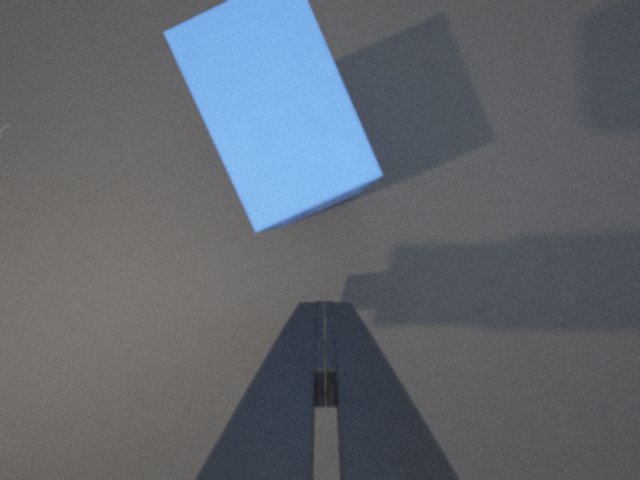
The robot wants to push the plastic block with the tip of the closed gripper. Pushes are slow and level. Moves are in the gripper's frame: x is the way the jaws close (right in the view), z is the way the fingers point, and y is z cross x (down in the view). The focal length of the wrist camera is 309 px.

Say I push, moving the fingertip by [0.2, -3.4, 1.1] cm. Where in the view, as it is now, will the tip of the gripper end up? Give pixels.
[331, 186]

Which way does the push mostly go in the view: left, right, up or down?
up

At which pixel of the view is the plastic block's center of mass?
[287, 134]

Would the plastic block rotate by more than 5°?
Yes
